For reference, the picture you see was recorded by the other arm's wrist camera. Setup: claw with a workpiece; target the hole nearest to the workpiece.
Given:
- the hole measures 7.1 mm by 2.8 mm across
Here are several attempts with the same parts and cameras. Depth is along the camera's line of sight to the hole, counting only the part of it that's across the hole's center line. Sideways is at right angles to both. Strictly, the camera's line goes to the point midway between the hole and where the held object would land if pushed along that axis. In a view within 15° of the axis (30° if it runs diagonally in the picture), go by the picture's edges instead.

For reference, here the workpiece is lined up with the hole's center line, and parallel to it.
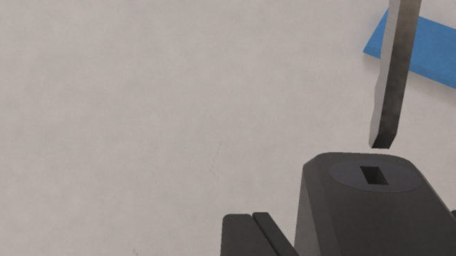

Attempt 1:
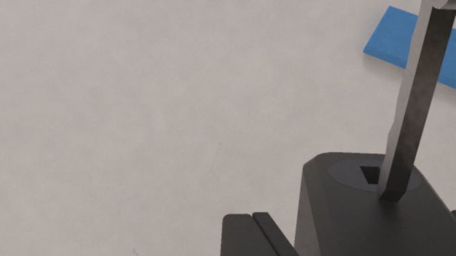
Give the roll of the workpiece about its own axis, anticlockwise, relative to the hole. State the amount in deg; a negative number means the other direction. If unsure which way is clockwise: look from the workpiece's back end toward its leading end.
-4

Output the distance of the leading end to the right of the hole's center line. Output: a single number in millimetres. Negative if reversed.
2

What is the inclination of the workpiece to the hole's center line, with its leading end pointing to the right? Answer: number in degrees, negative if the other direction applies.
-3

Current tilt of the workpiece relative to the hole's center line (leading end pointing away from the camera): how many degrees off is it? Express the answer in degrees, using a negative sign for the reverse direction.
6
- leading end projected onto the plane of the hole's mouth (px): (386, 199)
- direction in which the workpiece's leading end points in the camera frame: [0.04, 0.86, 0.51]
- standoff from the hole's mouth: 0 mm

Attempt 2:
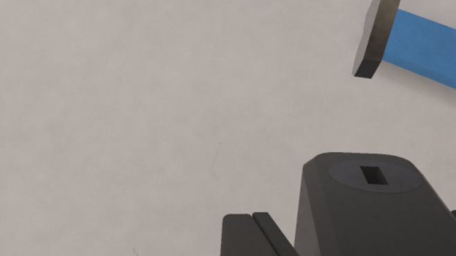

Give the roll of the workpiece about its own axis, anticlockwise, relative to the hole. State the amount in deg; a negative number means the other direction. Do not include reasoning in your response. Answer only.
0

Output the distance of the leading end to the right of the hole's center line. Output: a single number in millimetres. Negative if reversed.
-4

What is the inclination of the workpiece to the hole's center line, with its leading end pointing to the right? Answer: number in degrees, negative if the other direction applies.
-8
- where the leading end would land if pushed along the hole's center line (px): (347, 167)
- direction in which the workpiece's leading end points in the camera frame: [-0.09, 0.89, 0.44]
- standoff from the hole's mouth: 14 mm

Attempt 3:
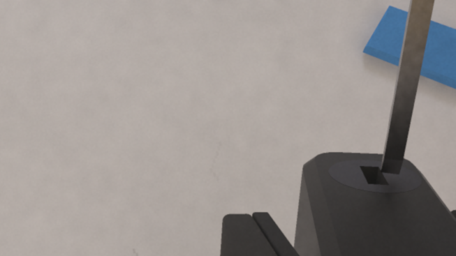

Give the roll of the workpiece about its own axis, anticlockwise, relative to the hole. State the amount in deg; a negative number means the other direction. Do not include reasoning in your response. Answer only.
-12

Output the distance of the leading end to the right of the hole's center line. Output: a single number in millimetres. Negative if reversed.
2

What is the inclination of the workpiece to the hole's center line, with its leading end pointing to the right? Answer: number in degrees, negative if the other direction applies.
0

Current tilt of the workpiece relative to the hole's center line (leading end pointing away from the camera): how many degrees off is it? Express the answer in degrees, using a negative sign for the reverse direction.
0
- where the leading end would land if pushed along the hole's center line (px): (388, 179)
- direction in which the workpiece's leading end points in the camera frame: [0.04, 0.91, 0.41]
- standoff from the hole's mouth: 1 mm

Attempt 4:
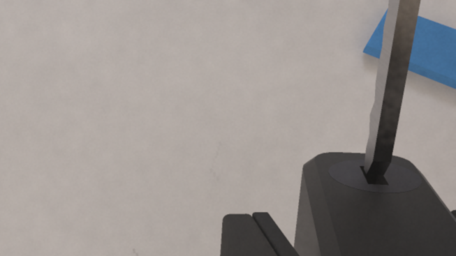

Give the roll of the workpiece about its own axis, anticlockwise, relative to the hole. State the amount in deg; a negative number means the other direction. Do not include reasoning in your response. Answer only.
0

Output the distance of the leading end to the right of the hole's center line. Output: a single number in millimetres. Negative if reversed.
0

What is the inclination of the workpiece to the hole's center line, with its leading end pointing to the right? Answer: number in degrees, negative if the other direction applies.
0

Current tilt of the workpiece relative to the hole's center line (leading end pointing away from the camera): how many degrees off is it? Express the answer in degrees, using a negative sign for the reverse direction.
0
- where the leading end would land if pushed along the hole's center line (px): (373, 175)
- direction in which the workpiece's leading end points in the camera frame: [0.04, 0.91, 0.41]
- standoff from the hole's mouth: 0 mm

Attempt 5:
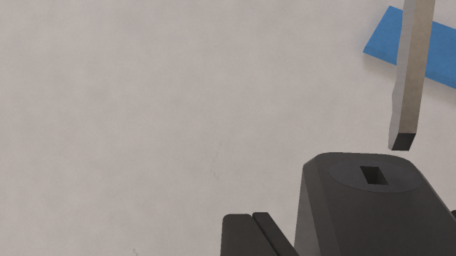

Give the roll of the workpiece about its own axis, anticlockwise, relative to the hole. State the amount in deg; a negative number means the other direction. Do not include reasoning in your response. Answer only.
0

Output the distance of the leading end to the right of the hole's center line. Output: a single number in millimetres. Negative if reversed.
3

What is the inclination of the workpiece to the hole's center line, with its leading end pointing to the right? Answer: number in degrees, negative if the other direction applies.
3

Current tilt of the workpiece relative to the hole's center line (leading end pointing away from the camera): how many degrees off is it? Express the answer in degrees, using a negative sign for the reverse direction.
-10
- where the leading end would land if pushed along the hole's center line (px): (394, 168)
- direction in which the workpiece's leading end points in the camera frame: [-0.01, 0.97, 0.24]
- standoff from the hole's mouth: 3 mm

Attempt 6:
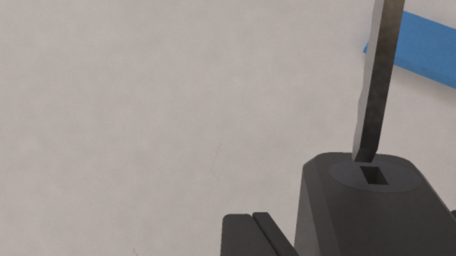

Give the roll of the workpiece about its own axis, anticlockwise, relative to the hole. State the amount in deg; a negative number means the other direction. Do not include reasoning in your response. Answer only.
-1

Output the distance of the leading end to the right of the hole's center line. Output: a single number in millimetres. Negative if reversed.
-2

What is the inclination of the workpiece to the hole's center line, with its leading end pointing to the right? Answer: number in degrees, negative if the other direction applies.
0
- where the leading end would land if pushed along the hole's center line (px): (358, 175)
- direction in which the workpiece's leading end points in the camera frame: [0.03, 0.91, 0.41]
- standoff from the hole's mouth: 3 mm

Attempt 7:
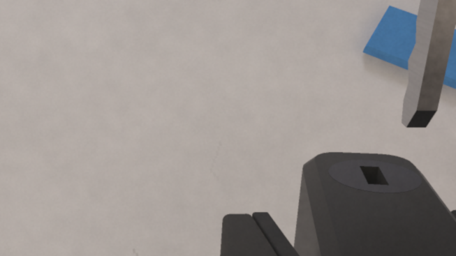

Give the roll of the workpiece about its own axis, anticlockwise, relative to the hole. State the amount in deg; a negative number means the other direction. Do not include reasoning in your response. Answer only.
3

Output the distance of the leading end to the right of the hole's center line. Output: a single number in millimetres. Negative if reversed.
4

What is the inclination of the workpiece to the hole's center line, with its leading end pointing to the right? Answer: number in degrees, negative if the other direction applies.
0

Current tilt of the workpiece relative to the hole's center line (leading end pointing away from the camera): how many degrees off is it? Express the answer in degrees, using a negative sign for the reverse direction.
0
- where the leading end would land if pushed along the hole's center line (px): (400, 189)
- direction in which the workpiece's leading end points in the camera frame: [0.04, 0.91, 0.41]
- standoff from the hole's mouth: 9 mm
